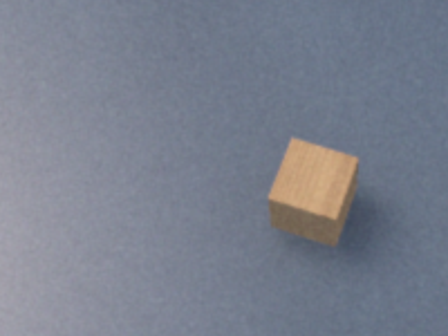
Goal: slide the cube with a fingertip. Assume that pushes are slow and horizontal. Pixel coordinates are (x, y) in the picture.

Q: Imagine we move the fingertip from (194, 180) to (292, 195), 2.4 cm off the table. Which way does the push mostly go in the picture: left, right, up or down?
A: right

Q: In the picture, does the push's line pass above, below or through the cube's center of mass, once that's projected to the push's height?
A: Below it

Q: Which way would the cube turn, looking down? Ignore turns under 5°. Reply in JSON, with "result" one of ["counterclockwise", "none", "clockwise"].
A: {"result": "counterclockwise"}
